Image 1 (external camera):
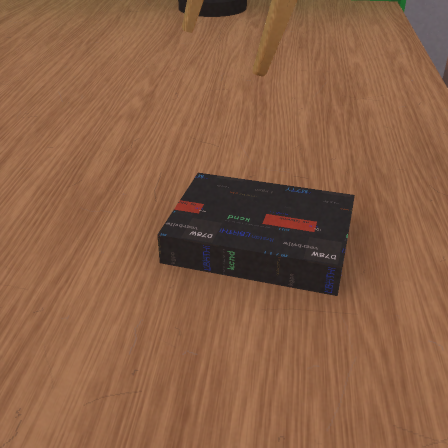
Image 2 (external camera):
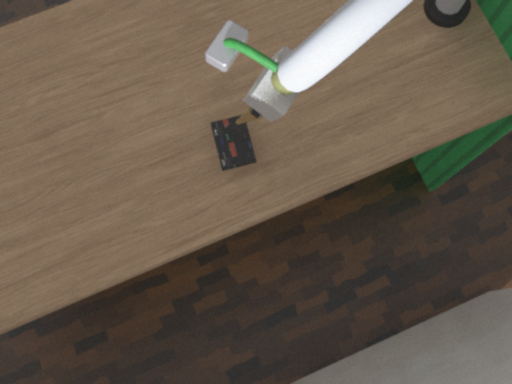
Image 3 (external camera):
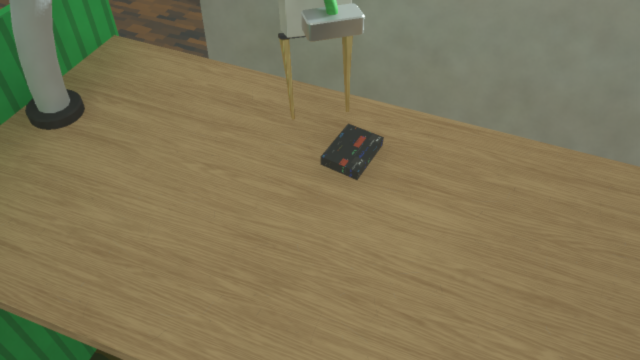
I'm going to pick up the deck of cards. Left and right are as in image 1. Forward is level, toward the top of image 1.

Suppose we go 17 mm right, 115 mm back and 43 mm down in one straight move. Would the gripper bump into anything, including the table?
No.
